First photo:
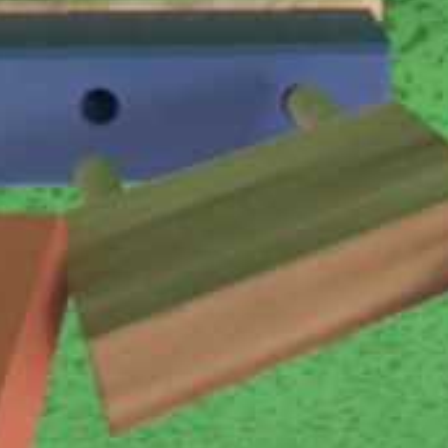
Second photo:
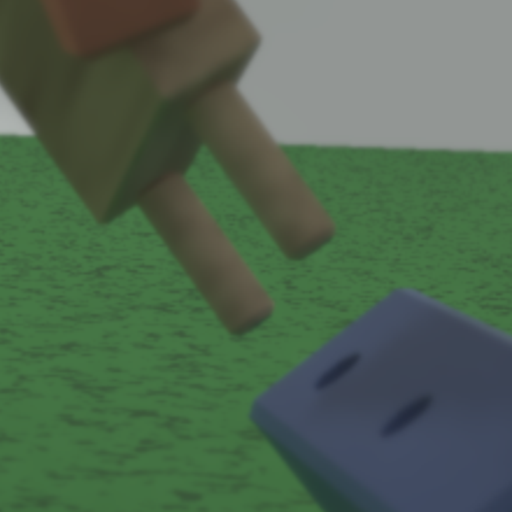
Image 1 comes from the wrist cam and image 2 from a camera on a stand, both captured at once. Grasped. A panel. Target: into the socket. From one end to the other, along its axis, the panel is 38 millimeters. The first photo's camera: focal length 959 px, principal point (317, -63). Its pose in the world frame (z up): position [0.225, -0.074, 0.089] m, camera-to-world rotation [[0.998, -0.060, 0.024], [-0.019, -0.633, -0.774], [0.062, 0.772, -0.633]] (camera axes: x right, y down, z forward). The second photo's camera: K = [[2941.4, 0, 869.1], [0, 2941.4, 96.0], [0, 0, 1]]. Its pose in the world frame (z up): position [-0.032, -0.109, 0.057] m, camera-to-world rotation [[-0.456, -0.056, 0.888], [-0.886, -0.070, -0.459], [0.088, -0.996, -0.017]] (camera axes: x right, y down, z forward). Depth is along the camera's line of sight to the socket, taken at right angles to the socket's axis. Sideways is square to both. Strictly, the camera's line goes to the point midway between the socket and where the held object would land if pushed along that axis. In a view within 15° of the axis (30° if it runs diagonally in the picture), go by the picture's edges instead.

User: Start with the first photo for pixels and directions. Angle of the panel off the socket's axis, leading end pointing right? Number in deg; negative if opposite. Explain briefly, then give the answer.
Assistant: Leading end at (201, 133)
30 mm back along its center line: (285, 256)
If it were straight, that would be at (192, 250)
The difference has a component of 93.9 px right
At about 10.69 px/mm, that's 93.9 / 10.69 = 8.8 mm
Its rear end leans asin(8.8 / 30) = 17° that way, so its leading end points left
Answer: -17
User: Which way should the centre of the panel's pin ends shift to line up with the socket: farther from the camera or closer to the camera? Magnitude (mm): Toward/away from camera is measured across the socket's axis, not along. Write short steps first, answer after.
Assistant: The first photo: leading end at (201, 133), socket at (200, 104)
The second photo: leading end at (284, 288), socket at (369, 392)
Let g be the gap along the axis, d the offset away from the first photo's camera, and s the offset to the right in the first photo
s ≈ 0.4 mm
In the first photo it looks 3.5 mm out along the axis: 0.33 g + 0.95 d = 3.5
In the second photo it looks 11.4 mm out along the axis: 0.97 g + 0.25 s = 11.4
Solving: g = 11.6 mm, d = -0.4 mm
Answer: farther, 0.4 mm
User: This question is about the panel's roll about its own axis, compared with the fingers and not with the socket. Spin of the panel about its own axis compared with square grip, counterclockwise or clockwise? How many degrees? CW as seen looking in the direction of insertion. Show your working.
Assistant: Across its leading end, its midline runs from (74, 176) to (318, 94)
Square in the fingers, that would run from (70, 154) to (320, 114)
So it's rolled about 10° counterclockwise
Answer: counterclockwise, 10 degrees
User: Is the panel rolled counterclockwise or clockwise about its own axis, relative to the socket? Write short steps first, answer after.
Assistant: Across its leading end, its midline runs from (74, 176) to (318, 94)
Matched to the socket, that would run from (70, 151) to (320, 117)
So it's rolled about 12° counterclockwise
Answer: counterclockwise
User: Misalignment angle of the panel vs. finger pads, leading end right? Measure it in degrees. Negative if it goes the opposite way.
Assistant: -20
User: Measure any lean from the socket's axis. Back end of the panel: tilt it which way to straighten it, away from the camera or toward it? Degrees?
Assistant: Toward the camera, 2°
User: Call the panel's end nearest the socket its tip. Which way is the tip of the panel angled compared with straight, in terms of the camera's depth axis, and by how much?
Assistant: Toward the camera, 2°
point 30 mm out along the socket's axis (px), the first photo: (192, 199)
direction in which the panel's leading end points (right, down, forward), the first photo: [-0.38, -0.20, 0.90]
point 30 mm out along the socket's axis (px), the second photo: (157, 114)
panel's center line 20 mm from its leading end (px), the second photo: (148, 98)
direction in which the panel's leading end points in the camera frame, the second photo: [0.59, 0.81, -0.03]
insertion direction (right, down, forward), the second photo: [0.54, 0.80, 0.26]
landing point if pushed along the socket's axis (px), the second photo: (365, 394)
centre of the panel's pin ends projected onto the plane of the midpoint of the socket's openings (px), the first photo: (203, 102)
